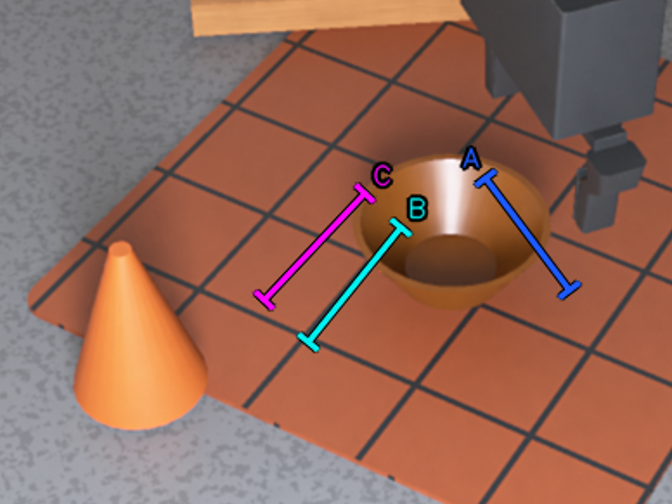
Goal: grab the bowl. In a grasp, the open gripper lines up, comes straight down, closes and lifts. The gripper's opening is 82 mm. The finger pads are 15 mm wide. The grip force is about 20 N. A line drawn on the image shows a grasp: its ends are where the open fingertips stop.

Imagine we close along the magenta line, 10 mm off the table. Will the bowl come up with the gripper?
No.
